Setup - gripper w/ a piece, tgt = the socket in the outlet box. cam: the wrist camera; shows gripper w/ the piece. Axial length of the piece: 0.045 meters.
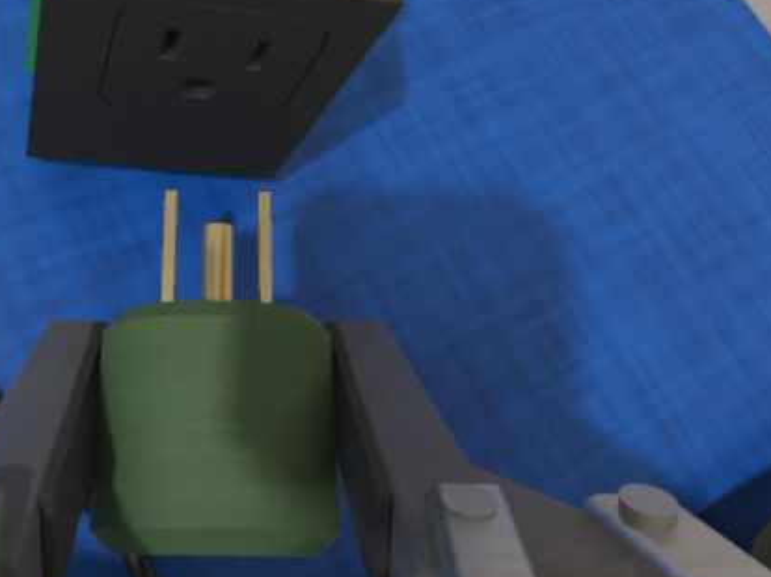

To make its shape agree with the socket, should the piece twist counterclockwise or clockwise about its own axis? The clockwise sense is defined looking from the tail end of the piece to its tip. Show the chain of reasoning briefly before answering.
Across its tip, its midline runs from (168, 210) to (266, 211)
Matched to the socket, that would run from (169, 206) to (264, 215)
So it's rolled about 14° counterclockwise
So: clockwise

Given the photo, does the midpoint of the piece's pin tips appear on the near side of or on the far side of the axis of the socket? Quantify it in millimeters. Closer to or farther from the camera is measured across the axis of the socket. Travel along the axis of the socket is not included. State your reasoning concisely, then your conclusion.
Tip at (217, 211), socket at (207, 69)
Gap along the axis ≈ 18.1 mm
Pushed straight in, it lands at (216, 101)
Its miss has a component of 32.4 px to the far side
Scale that way ≈ 3.33 px/mm
Offset = 32.4 / 3.33 = 9.7 mm
So: far side, 9.7 mm

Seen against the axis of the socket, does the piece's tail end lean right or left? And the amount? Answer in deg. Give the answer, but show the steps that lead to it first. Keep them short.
Tip at (217, 211)
30 mm back along its center line: (215, 426)
If it were straight, that would be at (219, 427)
The difference has a component of 3.6 px left
At about 7.71 px/mm, that's 3.6 / 7.71 = 0.5 mm
Its tail end leans asin(0.5 / 30) = 1° that way, so its tip points right
So: left, 1°

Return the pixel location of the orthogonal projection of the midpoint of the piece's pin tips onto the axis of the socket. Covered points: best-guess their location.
(207, 184)
